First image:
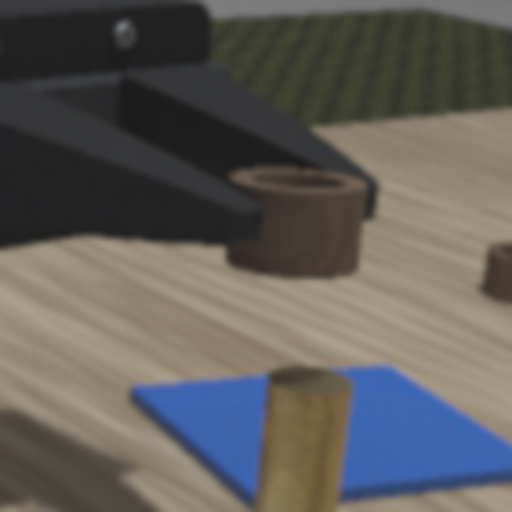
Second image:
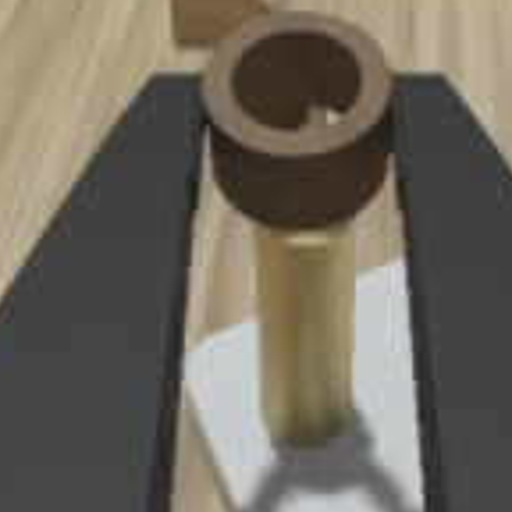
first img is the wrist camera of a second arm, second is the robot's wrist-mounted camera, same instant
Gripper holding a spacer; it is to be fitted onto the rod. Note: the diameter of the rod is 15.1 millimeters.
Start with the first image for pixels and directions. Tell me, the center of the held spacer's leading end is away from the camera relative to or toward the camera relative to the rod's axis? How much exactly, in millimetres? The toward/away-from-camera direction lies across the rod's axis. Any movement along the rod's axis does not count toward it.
away, 6 mm

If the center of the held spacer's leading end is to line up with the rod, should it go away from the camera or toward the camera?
toward

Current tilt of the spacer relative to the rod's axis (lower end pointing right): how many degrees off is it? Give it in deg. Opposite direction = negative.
1

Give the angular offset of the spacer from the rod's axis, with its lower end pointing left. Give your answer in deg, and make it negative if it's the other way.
-1

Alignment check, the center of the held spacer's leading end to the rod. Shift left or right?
right

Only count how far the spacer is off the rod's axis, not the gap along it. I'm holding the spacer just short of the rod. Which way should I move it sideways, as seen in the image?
Right.

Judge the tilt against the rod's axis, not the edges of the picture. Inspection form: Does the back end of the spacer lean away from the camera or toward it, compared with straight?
The back end leans 4° away from the camera.

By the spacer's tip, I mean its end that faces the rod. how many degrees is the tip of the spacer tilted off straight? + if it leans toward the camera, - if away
+4°
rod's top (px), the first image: (310,380)
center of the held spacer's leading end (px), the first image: (291,265)
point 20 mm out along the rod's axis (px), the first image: (323,269)
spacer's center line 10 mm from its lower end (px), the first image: (296,207)
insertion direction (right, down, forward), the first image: [-0.06, 0.90, 0.44]
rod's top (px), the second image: (306,201)
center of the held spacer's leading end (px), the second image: (300,155)
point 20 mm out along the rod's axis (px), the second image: (306,100)
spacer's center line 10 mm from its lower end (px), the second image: (297,103)
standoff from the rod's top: 18 mm
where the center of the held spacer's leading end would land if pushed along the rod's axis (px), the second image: (300,249)
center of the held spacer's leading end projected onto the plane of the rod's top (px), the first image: (280,365)

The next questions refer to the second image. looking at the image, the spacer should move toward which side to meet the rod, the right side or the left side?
the right side

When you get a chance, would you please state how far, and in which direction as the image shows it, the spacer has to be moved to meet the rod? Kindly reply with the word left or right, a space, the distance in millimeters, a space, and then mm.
right 1 mm

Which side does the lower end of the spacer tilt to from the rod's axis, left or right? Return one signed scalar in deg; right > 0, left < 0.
2
